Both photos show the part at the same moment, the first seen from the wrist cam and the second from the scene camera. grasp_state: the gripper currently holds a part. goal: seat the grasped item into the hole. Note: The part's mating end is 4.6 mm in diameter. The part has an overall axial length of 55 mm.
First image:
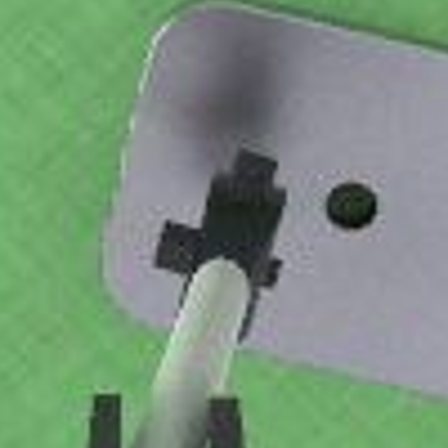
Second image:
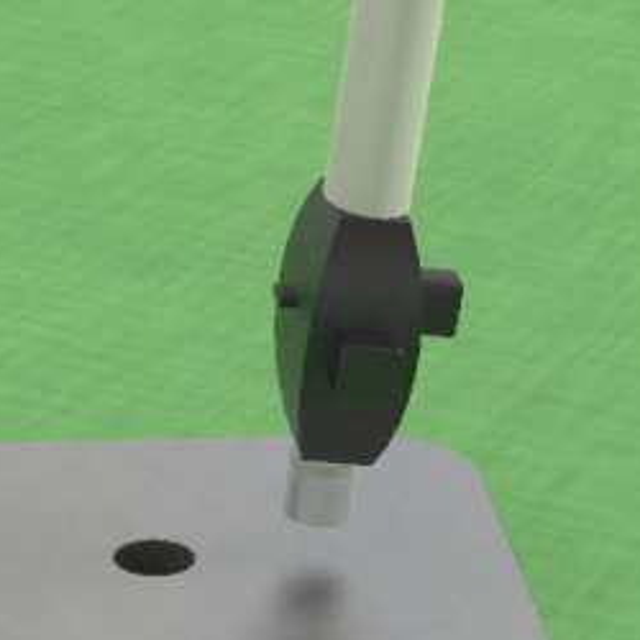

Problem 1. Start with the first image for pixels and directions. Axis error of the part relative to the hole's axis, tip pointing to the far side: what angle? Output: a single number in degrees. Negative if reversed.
0
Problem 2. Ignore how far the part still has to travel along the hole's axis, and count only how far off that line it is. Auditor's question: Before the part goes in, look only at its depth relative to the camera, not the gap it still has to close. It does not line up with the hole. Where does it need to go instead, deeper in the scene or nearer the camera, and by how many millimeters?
Deeper in the scene, 2.8 mm
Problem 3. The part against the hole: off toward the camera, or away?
toward the camera
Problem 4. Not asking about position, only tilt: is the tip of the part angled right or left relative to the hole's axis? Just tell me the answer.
right
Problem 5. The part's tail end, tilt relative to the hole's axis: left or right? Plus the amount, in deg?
left, 7°
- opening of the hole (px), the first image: (351, 206)
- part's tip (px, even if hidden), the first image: (251, 195)
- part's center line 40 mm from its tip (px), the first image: (183, 400)
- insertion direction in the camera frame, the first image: [0.07, -0.29, 0.95]
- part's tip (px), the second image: (314, 514)
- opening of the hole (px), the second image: (154, 557)
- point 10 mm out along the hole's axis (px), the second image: (156, 418)
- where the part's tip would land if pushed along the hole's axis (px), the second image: (313, 552)
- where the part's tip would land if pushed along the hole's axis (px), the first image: (251, 184)
